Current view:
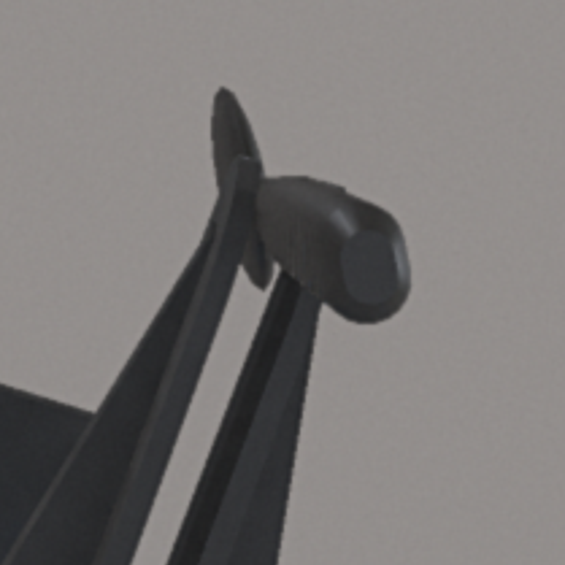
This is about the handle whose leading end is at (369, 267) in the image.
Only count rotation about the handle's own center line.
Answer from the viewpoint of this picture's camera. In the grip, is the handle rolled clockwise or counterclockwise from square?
counterclockwise
